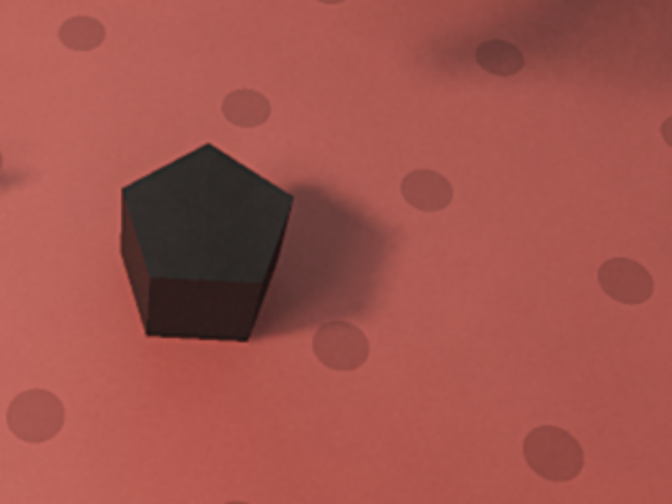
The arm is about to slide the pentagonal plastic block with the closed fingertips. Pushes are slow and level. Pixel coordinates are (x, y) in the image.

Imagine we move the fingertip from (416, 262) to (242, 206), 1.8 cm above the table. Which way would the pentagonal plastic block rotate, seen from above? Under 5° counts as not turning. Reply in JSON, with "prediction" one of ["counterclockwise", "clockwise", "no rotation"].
{"prediction": "counterclockwise"}

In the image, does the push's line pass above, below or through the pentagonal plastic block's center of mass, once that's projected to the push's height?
Above it

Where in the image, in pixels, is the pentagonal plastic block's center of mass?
(202, 248)
